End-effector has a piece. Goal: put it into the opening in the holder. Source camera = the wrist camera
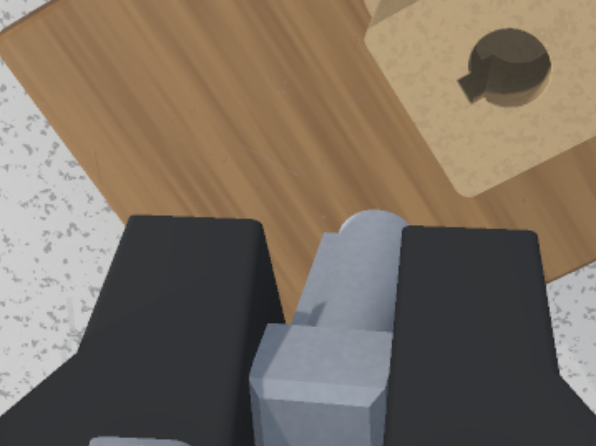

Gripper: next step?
Tilt the piece's tail end 7° toward the viewer, pivoting on its tip. Twist it 31° anticlockwise, as seen from its tail end. Move the piece 0.0078 m to the right and 0.0068 m toward the viewer. Then slide it straight in.
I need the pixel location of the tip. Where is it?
(378, 245)
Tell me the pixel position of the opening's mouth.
(510, 68)
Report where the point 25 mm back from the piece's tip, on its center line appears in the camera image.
(320, 433)
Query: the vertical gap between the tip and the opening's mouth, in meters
0.0297 m
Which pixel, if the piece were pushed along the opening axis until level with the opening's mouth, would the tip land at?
(418, 113)
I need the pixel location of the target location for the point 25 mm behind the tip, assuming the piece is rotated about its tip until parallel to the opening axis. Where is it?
(332, 400)
